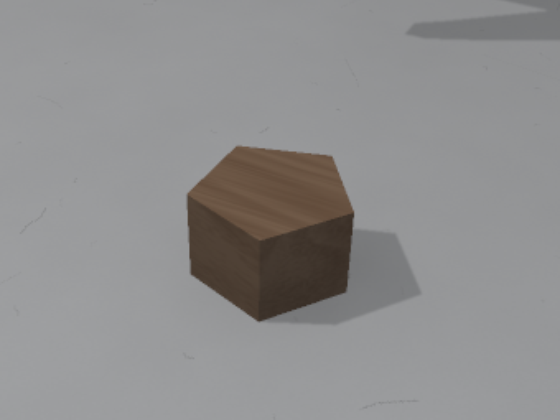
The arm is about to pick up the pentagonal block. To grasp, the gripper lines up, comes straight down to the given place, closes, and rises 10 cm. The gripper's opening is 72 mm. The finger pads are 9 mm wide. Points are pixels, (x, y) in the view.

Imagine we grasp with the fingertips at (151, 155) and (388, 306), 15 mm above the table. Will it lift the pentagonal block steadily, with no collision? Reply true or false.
true
